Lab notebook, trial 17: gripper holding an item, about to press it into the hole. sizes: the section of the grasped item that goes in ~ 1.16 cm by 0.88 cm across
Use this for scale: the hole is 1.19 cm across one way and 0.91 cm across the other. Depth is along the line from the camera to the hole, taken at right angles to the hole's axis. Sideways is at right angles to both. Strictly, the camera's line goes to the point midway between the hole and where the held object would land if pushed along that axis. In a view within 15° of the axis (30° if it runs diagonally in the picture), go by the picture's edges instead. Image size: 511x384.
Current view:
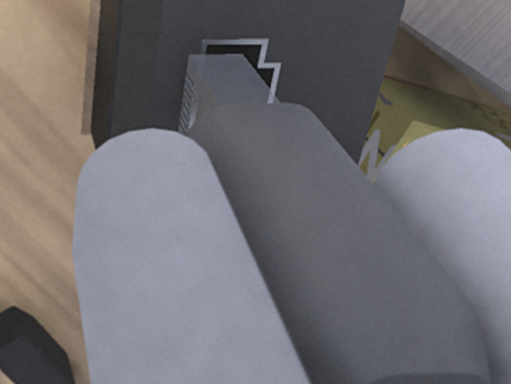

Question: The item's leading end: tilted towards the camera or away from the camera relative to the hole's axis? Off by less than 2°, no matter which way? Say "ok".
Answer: ok
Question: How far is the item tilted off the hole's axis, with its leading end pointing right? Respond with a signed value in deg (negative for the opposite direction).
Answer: -1
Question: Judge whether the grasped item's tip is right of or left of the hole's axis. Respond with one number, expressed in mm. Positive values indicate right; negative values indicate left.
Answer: -3
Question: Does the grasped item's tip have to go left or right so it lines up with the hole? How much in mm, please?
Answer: 3 mm right
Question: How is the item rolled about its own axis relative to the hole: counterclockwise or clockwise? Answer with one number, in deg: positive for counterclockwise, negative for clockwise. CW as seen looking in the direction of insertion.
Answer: 0
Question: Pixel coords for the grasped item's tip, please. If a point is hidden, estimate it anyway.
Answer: [208, 95]
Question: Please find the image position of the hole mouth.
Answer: [227, 86]
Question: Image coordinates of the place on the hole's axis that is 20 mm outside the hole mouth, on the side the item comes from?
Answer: [279, 172]
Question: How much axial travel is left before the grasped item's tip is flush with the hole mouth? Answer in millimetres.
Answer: 2 mm
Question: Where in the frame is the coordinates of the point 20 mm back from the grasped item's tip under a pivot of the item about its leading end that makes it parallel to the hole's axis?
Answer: [258, 185]
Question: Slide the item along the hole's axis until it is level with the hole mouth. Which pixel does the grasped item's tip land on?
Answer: [203, 87]
